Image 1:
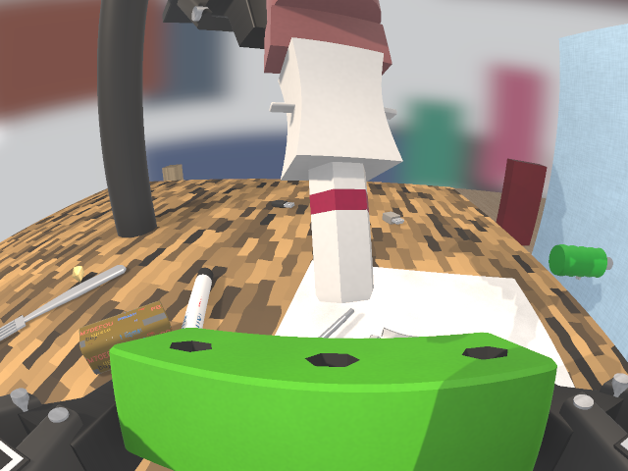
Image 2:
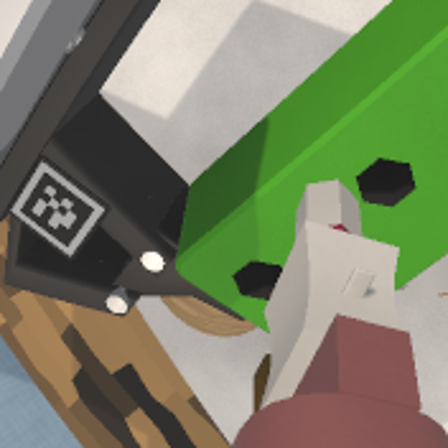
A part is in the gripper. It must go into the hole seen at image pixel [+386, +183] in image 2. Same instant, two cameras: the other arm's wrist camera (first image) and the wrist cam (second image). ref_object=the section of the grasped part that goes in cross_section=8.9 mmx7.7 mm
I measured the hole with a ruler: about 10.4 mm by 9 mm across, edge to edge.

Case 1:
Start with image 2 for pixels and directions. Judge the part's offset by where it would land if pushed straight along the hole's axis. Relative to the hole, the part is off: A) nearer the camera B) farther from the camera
A
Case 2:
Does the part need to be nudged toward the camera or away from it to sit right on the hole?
Away from it
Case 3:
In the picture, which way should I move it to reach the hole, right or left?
right
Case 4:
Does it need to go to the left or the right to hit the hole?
right
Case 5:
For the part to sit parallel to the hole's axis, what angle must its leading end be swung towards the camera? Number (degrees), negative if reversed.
+6
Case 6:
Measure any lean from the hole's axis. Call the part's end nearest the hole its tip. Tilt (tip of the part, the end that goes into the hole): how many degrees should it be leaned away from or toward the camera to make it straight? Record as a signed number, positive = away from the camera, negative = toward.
-6°
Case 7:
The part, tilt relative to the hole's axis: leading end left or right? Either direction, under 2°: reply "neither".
neither
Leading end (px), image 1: (346, 298)
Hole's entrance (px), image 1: (332, 359)
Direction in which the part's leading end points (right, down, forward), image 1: [0.06, 1.00, -0.06]
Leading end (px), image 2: (327, 202)
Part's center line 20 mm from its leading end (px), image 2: (330, 289)
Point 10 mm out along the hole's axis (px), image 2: (393, 221)
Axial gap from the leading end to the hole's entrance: 12.5 mm
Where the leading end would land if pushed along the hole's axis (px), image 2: (323, 153)
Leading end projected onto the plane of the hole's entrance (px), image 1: (344, 381)
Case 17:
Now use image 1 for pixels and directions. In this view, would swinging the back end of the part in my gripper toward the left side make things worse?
Yes
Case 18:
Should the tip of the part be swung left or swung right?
It should be swung left.
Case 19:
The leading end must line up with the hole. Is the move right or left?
Left
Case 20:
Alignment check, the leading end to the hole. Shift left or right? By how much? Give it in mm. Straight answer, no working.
2.1 mm left
